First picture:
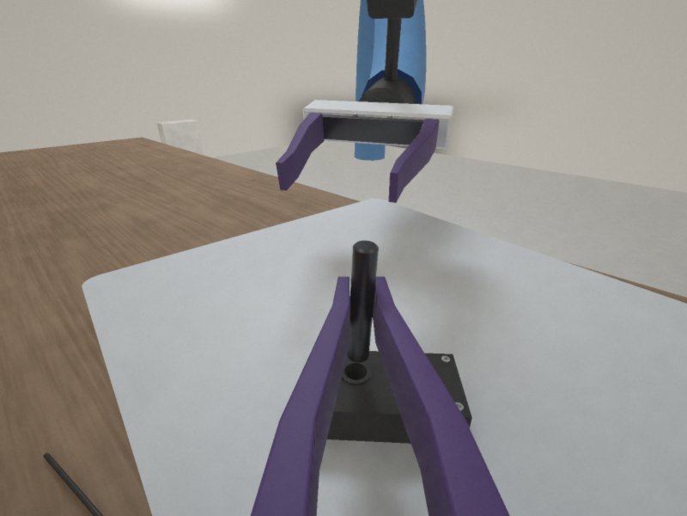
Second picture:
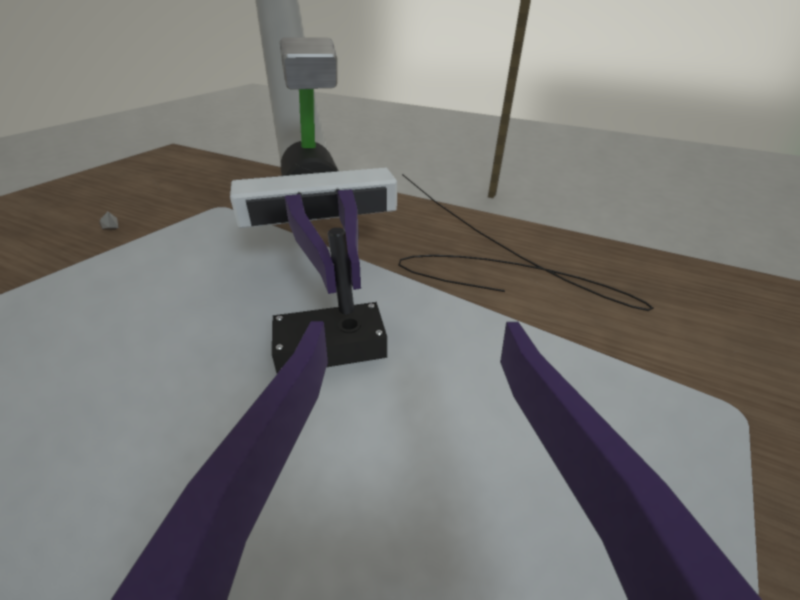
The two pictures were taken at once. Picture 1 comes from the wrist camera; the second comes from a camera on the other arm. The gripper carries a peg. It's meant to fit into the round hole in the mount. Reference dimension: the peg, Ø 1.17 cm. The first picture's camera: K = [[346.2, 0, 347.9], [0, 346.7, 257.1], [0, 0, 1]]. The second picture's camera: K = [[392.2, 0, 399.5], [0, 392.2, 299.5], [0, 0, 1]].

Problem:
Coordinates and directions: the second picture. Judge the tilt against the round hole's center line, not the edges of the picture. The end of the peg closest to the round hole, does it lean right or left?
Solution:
It leans right.
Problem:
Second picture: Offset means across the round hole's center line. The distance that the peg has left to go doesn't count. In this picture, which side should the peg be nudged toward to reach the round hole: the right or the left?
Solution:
It should be nudged toward the right.
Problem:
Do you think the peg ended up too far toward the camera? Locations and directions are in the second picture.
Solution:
No
